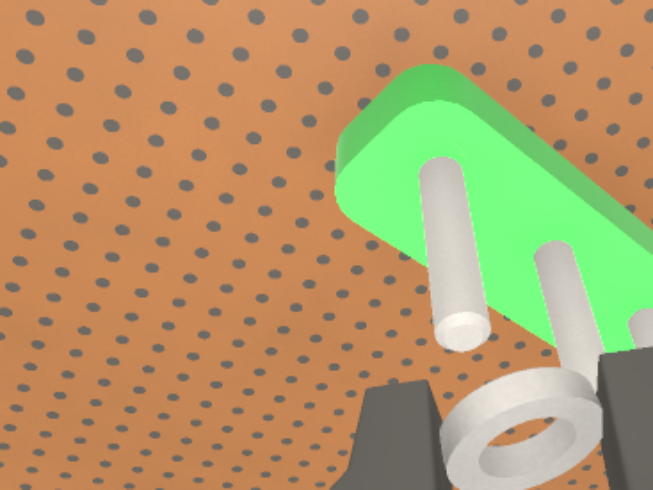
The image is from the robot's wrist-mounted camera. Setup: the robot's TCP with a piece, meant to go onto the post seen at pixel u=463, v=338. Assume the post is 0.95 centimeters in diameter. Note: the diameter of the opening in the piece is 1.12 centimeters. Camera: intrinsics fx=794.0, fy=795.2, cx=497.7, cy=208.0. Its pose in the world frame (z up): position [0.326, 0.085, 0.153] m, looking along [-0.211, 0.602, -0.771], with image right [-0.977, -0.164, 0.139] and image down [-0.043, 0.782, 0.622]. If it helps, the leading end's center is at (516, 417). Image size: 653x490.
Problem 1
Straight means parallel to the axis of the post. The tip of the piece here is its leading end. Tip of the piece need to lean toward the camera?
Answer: No
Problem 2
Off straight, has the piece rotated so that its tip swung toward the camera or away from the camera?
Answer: Toward the camera
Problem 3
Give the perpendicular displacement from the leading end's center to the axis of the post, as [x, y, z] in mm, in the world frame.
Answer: [-1.5, 26.4, 0.0]
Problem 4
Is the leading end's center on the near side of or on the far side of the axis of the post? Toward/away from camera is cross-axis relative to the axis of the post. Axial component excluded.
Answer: Near side
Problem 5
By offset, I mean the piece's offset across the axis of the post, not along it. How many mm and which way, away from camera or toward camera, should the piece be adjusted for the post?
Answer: 26 mm away from the camera.
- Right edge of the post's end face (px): (483, 335)
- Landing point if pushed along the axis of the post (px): (478, 215)
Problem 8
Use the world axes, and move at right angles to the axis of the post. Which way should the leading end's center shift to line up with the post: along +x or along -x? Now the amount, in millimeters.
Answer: 2 mm -x
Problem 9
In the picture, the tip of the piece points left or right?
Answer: left
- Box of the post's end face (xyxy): [444, 324, 483, 351]
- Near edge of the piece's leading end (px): (512, 371)
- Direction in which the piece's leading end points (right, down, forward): [-0.30, -0.66, 0.69]
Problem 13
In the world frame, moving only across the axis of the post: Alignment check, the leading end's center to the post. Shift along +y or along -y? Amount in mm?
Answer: 26 mm +y
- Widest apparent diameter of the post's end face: 39 px
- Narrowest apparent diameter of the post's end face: 26 px
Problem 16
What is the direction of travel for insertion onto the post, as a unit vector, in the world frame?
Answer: [0.00, 0.00, -1.00]
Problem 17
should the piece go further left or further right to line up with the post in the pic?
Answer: further left
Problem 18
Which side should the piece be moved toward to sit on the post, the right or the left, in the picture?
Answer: left
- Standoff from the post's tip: 36 mm
